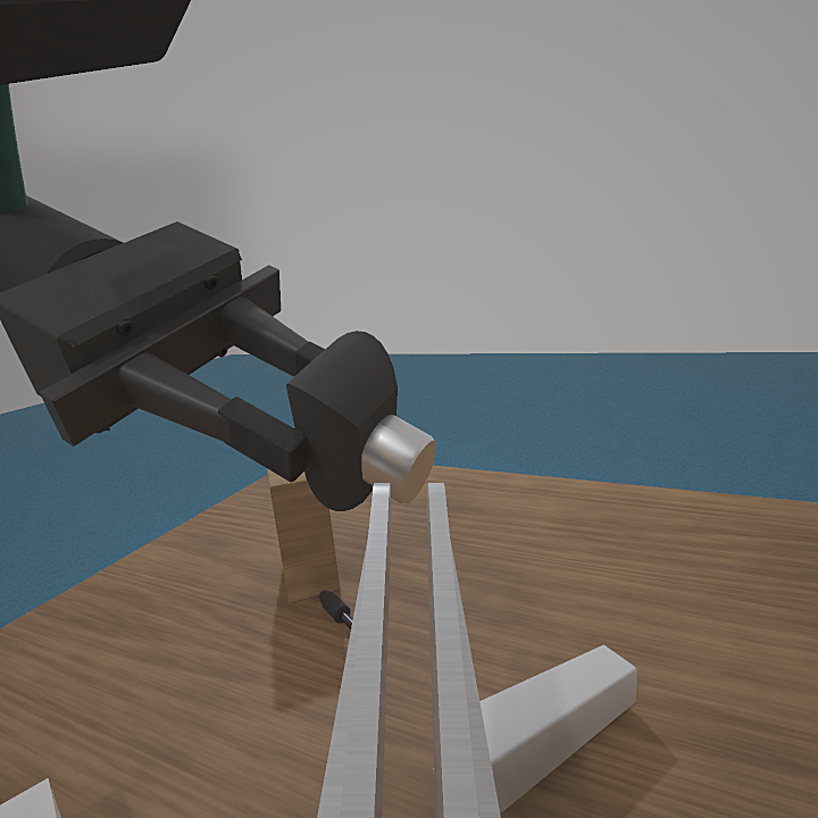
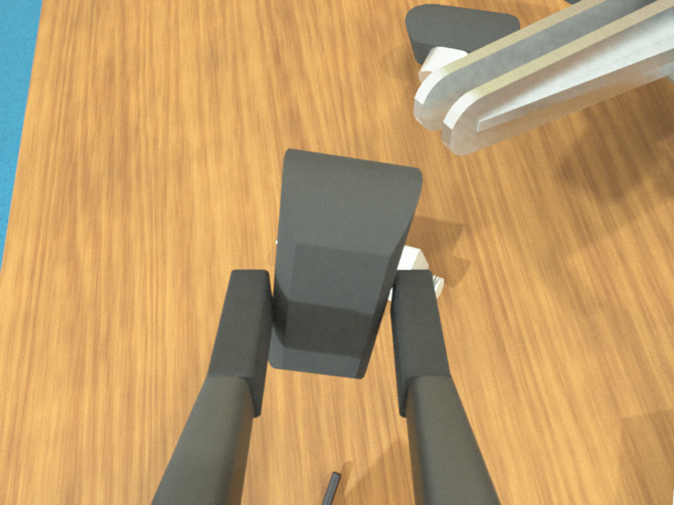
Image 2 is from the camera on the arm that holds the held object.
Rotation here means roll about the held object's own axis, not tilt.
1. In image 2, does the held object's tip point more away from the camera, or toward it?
Away
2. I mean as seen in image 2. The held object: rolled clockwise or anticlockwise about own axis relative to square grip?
Clockwise
